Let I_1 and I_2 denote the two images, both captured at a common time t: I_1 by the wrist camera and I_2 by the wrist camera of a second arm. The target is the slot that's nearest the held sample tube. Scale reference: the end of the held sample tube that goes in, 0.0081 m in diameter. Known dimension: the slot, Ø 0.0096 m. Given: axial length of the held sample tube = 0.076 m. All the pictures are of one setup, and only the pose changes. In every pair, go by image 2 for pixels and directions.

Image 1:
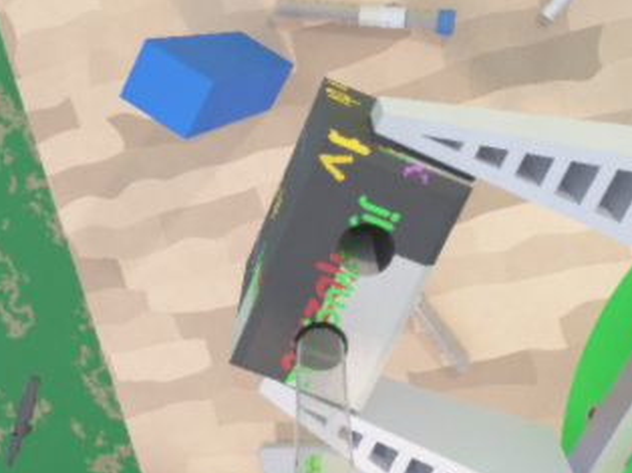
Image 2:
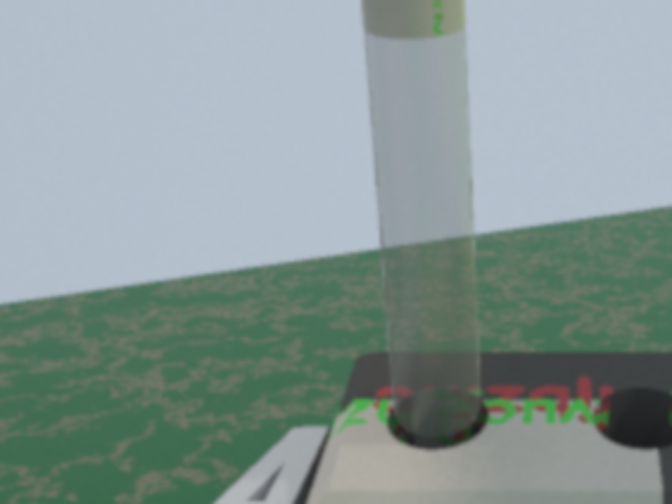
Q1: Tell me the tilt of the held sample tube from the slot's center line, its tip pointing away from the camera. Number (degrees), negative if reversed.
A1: 0

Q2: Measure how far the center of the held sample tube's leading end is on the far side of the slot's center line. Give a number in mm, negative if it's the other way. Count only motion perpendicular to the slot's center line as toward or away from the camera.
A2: 0.0
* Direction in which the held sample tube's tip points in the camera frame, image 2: [0.00, 0.92, 0.39]

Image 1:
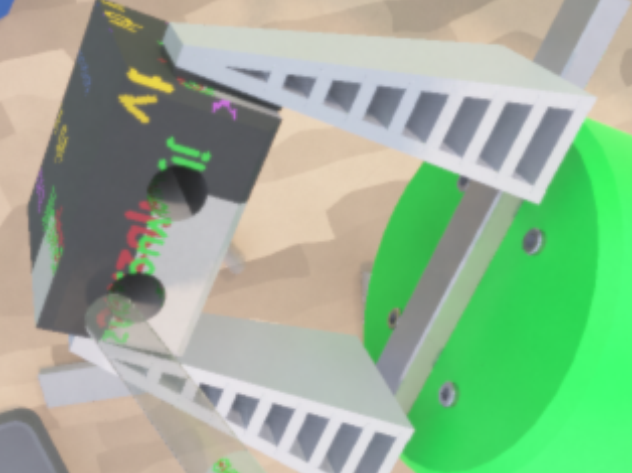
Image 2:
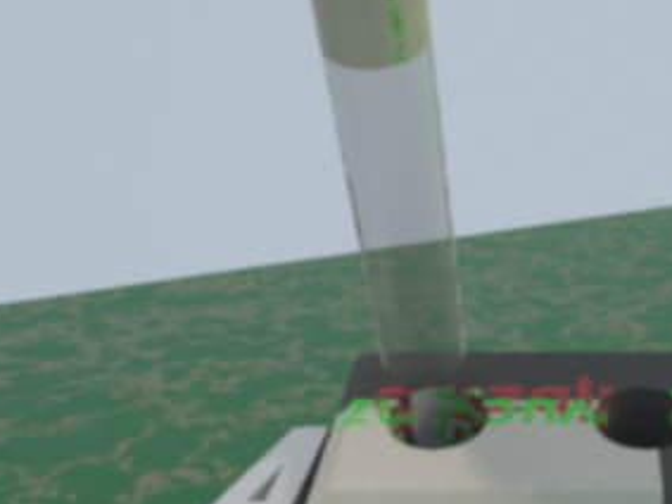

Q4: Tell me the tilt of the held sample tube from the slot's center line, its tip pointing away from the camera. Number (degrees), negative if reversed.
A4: +19

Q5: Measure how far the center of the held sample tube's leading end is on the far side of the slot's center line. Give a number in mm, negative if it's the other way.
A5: +4.9
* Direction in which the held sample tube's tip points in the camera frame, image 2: [0.00, 0.74, 0.67]

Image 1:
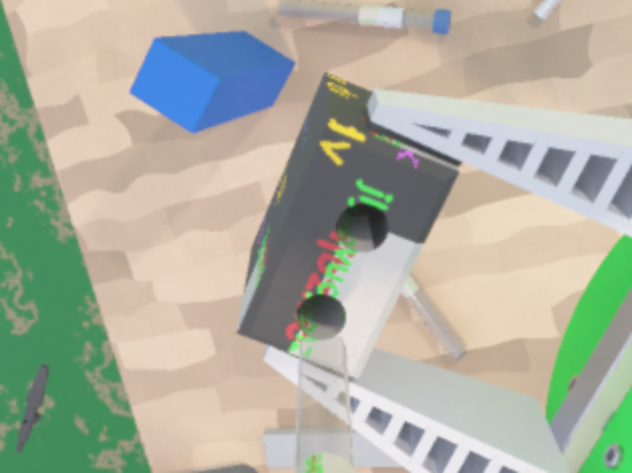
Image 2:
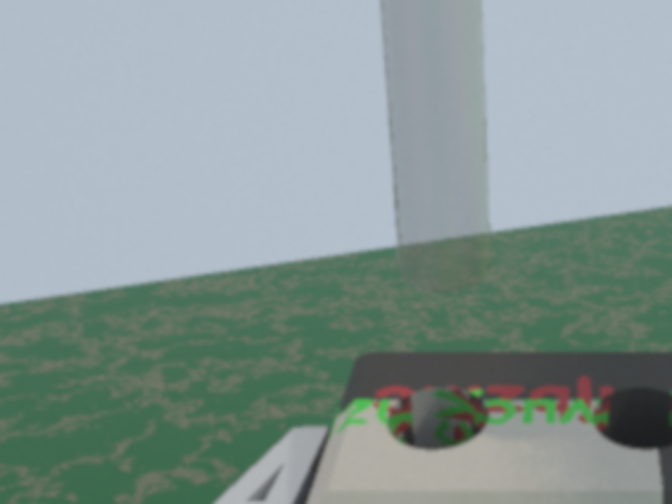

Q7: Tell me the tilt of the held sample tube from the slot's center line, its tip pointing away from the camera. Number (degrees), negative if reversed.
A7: 0

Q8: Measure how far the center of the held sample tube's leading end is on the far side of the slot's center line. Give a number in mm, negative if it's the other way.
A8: +0.3
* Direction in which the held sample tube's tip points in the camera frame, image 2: [0.00, 0.92, 0.39]

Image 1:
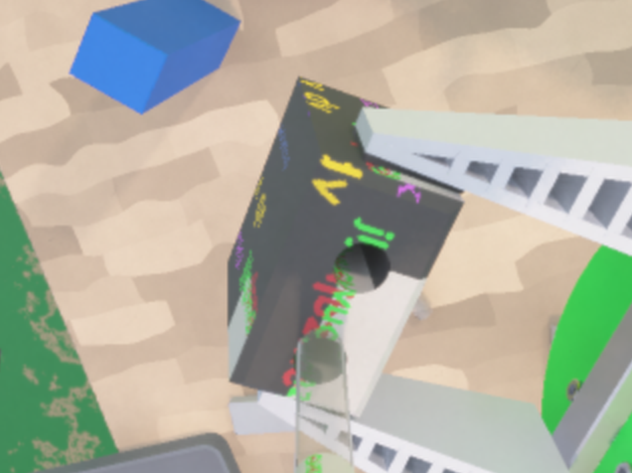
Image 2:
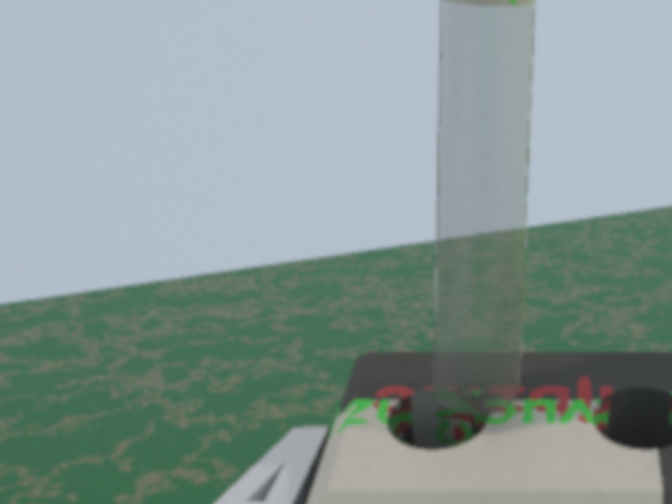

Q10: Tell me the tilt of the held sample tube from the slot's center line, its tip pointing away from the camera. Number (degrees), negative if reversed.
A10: -6

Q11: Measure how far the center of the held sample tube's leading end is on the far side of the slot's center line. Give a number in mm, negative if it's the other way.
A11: +0.9
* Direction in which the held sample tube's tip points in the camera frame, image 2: [-0.05, 0.96, 0.28]

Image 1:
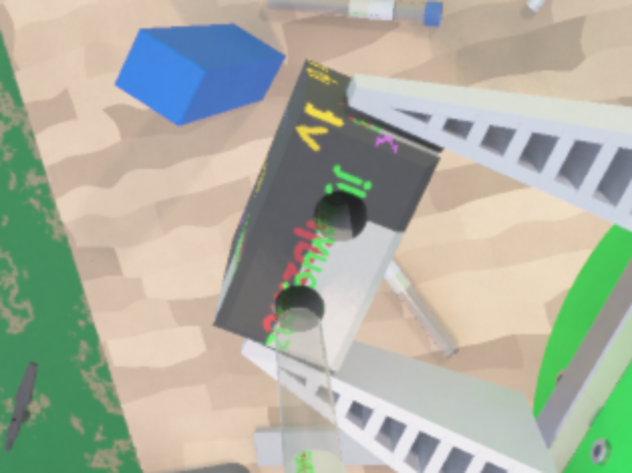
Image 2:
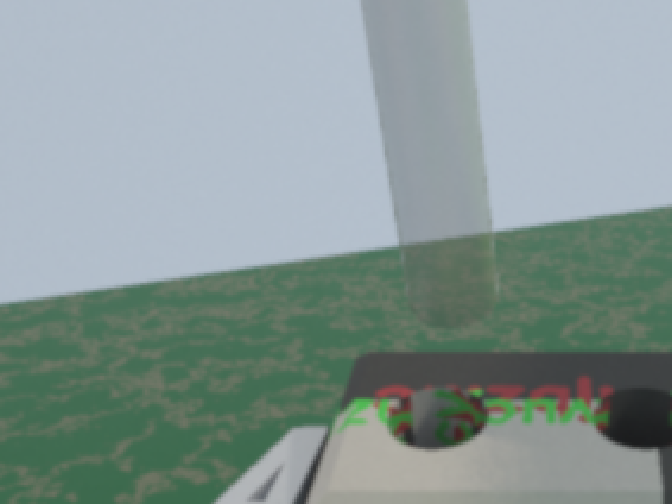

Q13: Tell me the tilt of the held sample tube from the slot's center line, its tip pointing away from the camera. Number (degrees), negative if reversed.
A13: +5

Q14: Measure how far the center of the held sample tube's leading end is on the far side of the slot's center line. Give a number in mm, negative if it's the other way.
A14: +0.6
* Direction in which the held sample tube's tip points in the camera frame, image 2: [0.06, 0.88, 0.48]
